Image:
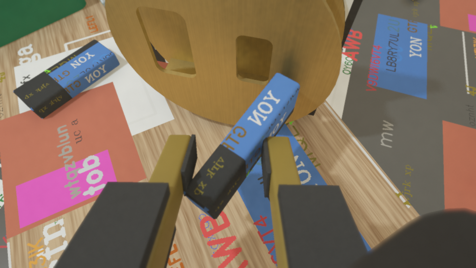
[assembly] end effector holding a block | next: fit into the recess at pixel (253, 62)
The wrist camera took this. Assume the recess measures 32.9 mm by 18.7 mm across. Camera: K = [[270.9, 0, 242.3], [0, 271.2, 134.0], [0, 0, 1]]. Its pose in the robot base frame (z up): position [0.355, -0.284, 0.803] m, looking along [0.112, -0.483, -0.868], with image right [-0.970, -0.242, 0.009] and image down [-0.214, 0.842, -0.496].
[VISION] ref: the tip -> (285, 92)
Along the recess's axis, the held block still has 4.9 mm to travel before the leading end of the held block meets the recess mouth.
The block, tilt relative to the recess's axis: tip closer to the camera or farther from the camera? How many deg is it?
7° closer

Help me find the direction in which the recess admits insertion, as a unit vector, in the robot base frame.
[0.00, -1.00, 0.00]

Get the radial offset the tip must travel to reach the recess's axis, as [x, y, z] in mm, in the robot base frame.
[20.4, 0.0, 13.2]

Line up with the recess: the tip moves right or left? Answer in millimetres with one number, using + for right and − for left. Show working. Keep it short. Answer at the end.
Tip at (285, 92), recess at (253, 62)
Gap along the axis ≈ 4.9 mm
Pushed straight in, it lands at (287, 86)
Its miss has a component of 39.1 px right
Scale that way ≈ 1.83 px/mm
Offset = 39.1 / 1.83 = 21.4 mm
So: -21.4

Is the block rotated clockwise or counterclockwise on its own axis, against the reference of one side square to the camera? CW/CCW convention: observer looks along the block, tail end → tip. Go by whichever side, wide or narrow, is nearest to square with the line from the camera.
Counterclockwise

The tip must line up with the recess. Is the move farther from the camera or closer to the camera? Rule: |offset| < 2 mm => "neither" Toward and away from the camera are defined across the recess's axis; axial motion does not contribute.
Closer

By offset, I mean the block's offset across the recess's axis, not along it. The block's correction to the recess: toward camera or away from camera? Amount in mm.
Toward camera, 11.5 mm.

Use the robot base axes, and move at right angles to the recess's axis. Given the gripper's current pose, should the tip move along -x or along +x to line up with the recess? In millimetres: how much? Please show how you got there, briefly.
Move right ≈ -21.4 mm, along [-1.00, 0.00, -0.08]
Move farther from the camera ≈ -11.5 mm, along [0.08, 0.00, -1.00]
x: -21.4 × -1.0 + -11.5 × 0.08 = 20.5 mm
So: 20.5 mm +x

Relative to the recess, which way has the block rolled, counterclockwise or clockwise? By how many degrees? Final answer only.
0°

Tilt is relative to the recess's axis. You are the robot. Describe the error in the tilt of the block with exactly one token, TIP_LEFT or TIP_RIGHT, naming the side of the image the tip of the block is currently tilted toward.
TIP_RIGHT

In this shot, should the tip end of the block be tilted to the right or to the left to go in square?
It should be tilted to the left.
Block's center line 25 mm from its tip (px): (260, 126)
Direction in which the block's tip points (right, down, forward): [0.58, -0.75, 0.33]
